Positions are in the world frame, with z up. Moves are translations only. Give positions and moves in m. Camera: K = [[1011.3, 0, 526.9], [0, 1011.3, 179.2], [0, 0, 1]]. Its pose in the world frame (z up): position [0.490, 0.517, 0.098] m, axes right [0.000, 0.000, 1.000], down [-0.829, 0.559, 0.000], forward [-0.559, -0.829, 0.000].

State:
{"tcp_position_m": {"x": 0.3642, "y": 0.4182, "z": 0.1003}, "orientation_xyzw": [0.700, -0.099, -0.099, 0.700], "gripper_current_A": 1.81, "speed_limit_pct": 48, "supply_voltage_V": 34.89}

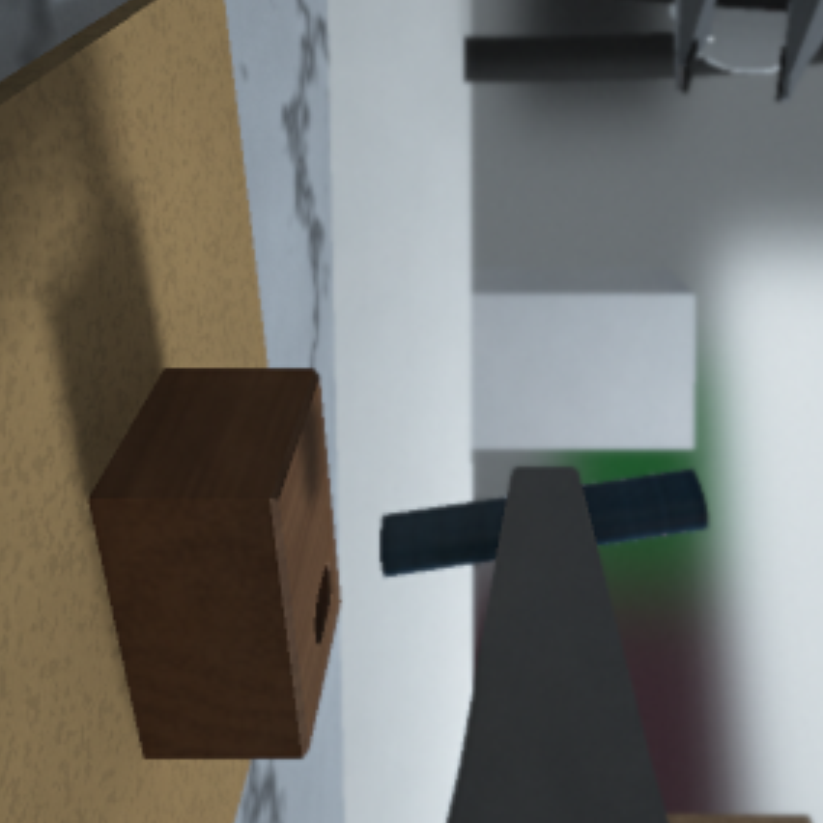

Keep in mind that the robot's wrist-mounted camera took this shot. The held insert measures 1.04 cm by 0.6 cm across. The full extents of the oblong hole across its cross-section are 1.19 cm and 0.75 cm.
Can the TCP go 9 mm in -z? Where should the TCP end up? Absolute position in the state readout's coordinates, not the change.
{"x": 0.3642, "y": 0.4182, "z": 0.0913}
